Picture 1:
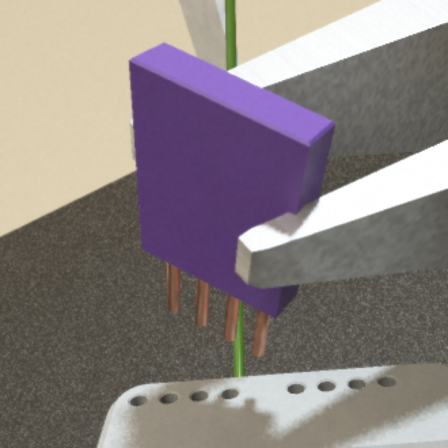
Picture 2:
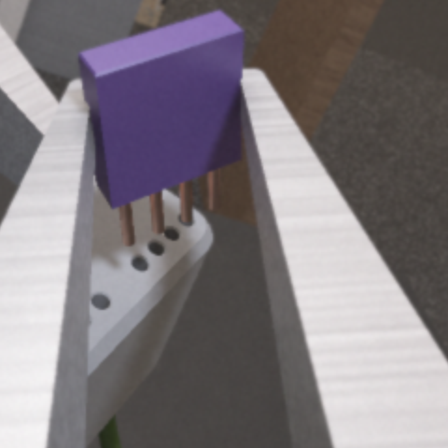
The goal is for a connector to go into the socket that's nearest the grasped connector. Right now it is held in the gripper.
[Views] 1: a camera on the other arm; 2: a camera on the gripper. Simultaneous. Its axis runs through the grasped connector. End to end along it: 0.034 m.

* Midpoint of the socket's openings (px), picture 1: (184, 396)
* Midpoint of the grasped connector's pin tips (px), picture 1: (215, 329)
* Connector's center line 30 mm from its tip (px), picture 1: (230, 131)
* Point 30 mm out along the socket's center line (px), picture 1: (138, 207)
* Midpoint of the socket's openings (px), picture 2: (164, 240)
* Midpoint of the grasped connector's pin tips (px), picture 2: (172, 223)
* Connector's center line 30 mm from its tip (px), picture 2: (163, 67)
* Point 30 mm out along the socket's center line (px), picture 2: (220, 104)
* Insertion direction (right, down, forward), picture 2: [-0.29, 0.80, 0.53]
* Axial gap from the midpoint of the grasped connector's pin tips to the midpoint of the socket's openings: 11 mm
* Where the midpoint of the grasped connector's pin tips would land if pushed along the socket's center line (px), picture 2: (154, 268)
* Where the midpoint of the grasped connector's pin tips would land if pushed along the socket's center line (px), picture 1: (225, 384)
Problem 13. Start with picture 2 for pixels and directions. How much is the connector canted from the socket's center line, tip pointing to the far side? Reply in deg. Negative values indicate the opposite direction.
7.8
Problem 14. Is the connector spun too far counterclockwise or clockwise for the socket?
Clockwise
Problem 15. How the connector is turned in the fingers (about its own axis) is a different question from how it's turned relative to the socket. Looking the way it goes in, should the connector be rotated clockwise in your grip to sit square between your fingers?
Yes
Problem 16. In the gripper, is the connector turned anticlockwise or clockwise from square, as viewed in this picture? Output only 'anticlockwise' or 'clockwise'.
anticlockwise
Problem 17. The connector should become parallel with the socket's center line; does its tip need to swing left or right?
Left
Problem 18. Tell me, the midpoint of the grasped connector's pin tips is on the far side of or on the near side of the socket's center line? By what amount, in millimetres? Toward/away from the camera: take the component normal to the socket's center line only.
Near side, 7 mm
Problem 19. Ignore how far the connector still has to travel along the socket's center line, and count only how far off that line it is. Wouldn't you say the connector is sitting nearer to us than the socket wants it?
Yes
